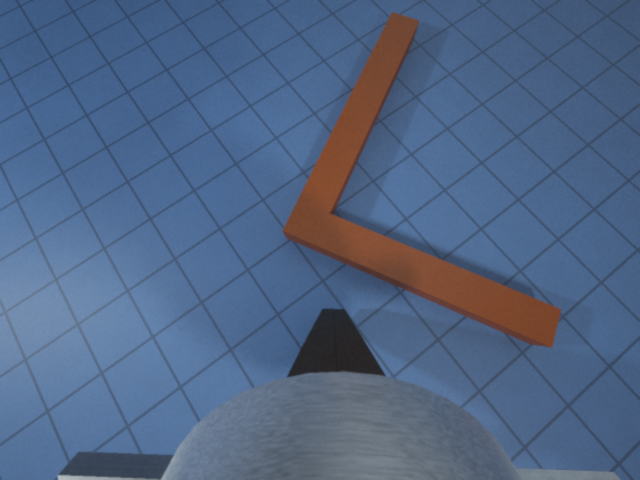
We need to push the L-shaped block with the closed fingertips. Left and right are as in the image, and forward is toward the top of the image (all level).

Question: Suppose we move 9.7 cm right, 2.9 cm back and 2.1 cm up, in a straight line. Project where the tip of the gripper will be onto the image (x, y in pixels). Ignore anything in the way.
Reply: (591, 398)

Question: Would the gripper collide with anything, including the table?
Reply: No

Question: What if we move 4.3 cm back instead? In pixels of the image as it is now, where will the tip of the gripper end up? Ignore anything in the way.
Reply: (334, 418)

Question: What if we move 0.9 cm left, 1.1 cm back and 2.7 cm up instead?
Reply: (310, 347)
